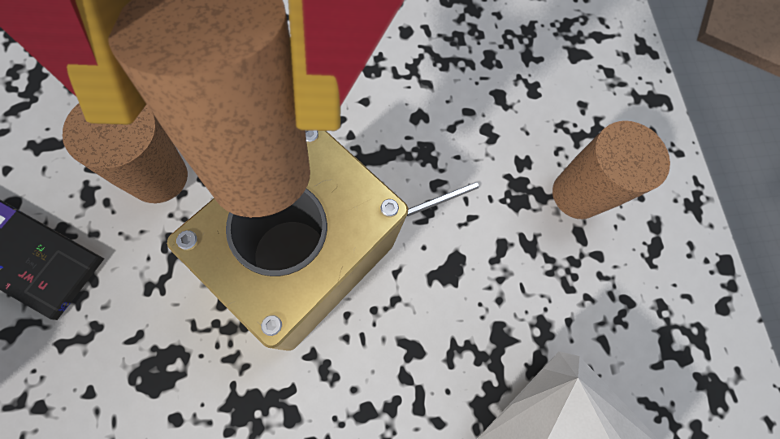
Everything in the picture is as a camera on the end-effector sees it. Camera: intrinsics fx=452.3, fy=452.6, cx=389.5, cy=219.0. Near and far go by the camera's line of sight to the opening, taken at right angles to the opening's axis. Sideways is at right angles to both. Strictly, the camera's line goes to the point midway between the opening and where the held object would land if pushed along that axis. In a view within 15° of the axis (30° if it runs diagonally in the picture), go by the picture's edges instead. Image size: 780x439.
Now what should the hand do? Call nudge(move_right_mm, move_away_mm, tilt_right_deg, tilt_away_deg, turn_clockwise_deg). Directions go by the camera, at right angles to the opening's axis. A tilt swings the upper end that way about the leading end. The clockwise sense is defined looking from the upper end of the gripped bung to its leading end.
nudge(-1.8, -2.6, -2, -17, 0)
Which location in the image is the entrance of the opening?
(276, 226)
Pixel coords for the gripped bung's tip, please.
(261, 176)
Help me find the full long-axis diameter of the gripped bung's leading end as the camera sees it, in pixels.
100 px
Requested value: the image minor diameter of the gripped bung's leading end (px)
74 px
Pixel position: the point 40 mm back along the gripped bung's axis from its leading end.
(201, 27)
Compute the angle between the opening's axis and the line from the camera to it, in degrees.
18.1°
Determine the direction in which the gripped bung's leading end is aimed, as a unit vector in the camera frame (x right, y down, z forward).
[0.01, 0.55, 0.83]
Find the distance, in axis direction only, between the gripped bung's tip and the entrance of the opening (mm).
32 mm
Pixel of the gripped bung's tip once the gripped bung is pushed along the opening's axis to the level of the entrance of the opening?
(279, 216)
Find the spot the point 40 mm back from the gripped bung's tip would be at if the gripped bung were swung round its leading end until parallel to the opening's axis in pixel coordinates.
(218, 79)
